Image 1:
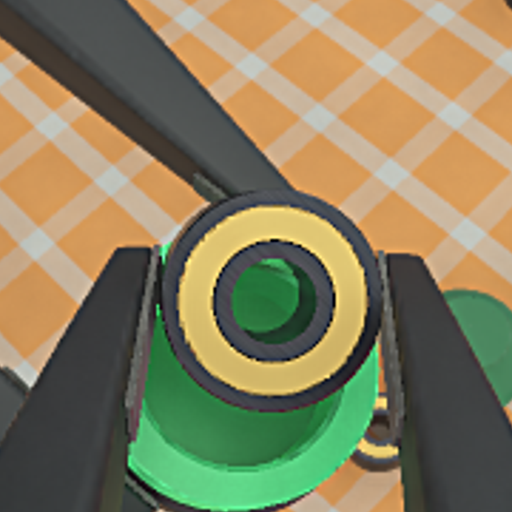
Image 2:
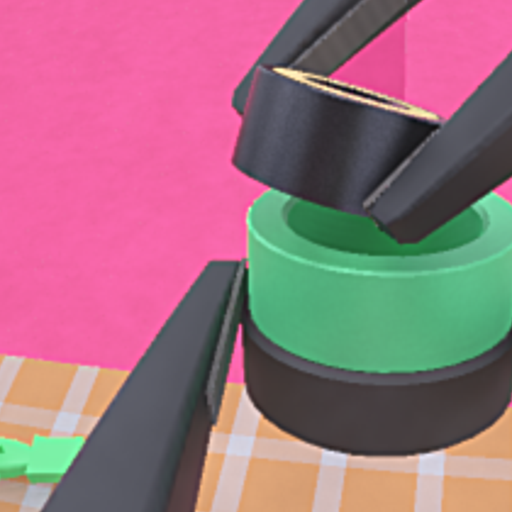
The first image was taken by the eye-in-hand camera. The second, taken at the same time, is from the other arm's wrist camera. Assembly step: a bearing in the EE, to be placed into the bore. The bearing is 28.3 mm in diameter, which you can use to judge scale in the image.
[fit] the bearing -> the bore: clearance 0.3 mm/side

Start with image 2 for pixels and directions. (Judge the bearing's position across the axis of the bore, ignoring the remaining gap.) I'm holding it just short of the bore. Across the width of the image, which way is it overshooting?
To the left.
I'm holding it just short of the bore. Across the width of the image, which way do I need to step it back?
To the right.
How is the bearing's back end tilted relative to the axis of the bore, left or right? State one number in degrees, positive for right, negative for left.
+15
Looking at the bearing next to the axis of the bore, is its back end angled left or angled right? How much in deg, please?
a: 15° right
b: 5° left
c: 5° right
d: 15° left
a
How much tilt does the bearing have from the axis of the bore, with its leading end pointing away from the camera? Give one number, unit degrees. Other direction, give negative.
-10
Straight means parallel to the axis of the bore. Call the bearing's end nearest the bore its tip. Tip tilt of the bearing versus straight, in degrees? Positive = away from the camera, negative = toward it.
-10°
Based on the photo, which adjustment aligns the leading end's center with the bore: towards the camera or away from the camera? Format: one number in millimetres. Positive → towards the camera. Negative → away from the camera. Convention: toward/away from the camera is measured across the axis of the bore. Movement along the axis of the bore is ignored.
-4.2
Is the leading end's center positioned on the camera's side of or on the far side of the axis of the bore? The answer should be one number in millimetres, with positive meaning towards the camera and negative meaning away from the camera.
+4.2
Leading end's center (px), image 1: (260, 293)
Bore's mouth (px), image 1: (240, 364)
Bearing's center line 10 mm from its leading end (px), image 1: (270, 299)
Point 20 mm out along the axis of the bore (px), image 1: (264, 337)
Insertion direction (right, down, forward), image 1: [-0.21, 0.30, 0.93]
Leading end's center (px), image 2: (328, 186)
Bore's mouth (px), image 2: (385, 212)
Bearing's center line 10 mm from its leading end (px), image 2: (348, 118)
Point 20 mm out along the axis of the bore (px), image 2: (391, 79)
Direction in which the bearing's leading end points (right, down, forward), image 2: [-0.30, 0.93, 0.21]
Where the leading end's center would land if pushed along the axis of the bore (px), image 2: (327, 222)
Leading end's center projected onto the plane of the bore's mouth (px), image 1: (254, 301)
